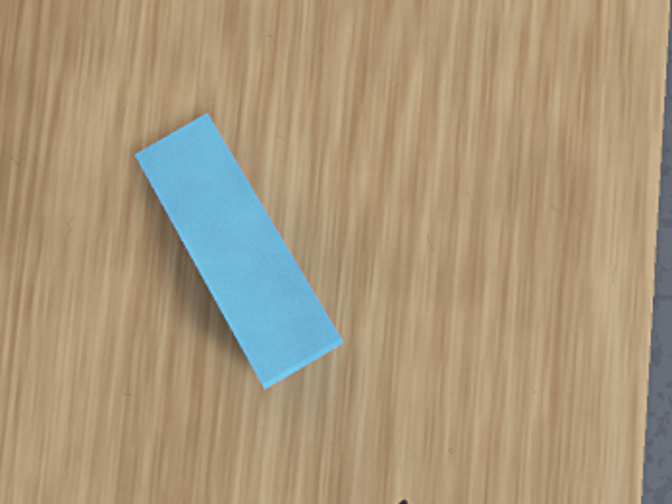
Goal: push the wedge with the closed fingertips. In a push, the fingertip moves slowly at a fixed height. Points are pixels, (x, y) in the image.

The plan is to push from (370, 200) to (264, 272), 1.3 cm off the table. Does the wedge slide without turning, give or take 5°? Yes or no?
Yes
